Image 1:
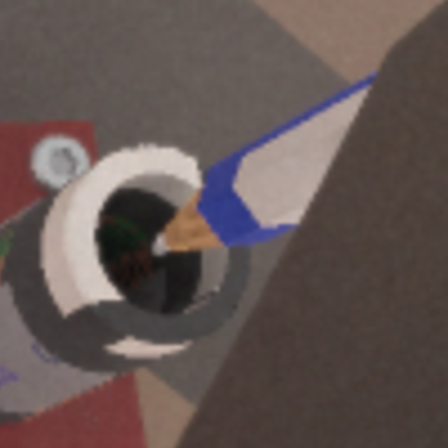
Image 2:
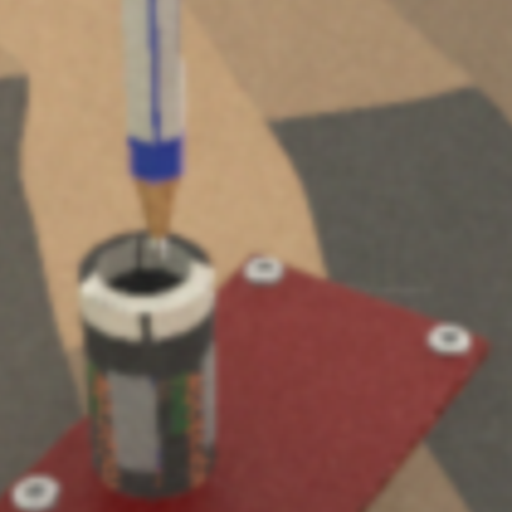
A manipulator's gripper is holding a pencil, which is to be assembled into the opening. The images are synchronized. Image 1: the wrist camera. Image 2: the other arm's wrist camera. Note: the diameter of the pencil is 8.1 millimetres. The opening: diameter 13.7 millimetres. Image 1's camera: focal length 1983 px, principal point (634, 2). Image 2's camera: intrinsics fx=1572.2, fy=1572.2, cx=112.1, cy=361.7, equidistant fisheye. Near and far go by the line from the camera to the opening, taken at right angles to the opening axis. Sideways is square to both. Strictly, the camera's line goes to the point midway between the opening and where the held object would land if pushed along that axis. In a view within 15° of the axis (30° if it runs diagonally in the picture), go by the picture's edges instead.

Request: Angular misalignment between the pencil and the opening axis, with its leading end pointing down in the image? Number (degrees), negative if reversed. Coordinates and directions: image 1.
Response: -0.4
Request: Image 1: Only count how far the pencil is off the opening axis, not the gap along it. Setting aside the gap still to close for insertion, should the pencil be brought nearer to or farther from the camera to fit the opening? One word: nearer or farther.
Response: farther
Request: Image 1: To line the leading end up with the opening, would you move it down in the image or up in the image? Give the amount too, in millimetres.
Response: 0 mm
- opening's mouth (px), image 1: (163, 243)
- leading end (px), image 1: (155, 248)
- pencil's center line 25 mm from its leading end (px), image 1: (296, 172)
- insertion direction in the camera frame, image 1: [-0.64, 0.35, 0.69]
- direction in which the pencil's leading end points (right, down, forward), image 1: [-0.64, 0.34, 0.69]
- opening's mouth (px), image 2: (144, 267)
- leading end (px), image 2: (159, 258)
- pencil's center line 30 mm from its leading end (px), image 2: (153, 70)
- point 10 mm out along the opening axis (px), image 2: (141, 209)
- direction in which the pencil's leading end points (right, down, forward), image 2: [0.04, 0.77, 0.64]
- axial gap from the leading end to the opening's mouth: 2 mm
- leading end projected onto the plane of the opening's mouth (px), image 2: (159, 269)
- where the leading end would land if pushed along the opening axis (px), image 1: (145, 253)
